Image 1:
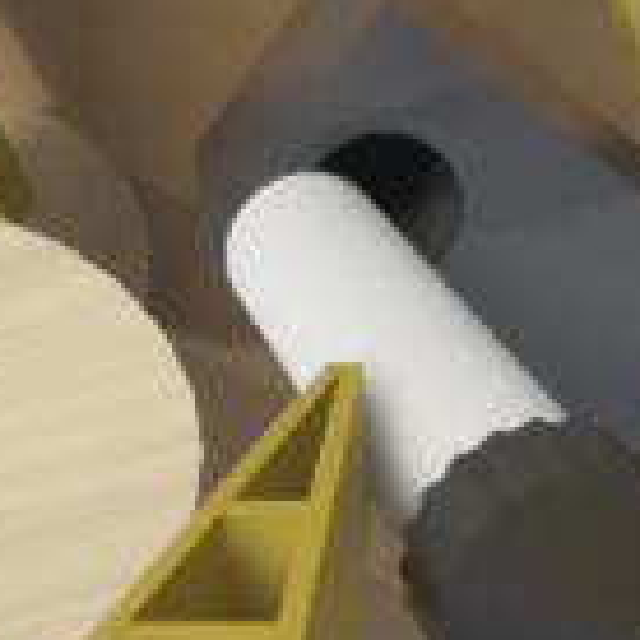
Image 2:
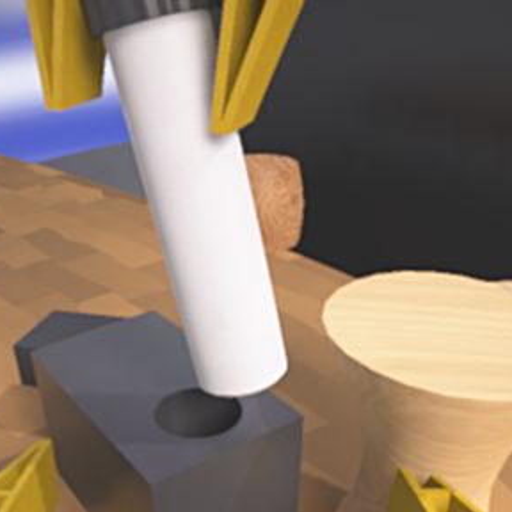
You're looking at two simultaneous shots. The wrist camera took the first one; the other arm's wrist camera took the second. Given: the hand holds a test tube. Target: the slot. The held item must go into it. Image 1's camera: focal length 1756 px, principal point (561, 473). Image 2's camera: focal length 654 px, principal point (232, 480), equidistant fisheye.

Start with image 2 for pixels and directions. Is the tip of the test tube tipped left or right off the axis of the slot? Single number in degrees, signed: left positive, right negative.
-11
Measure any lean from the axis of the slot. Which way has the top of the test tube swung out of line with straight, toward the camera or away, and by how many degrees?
Away from the camera, 4°
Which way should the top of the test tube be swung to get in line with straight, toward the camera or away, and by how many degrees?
Toward the camera, 4°
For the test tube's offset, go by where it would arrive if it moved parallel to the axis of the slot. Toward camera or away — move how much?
2.9 mm away from the camera.
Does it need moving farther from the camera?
Yes.
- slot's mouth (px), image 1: (384, 209)
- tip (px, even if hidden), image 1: (304, 248)
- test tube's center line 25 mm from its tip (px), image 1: (368, 331)
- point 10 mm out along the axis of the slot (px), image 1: (392, 239)
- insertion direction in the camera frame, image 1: [-0.19, -0.47, 0.86]
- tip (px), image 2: (243, 375)
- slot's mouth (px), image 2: (198, 411)
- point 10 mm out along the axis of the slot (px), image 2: (195, 371)
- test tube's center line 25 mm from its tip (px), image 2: (215, 260)
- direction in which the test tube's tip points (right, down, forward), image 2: [0.21, 0.77, 0.60]
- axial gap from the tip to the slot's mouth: 10.5 mm
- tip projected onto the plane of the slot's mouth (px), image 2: (243, 417)
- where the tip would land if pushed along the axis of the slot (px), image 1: (298, 216)
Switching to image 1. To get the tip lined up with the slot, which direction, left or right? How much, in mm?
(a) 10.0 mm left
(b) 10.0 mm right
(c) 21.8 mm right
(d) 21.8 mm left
b
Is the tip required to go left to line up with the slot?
no
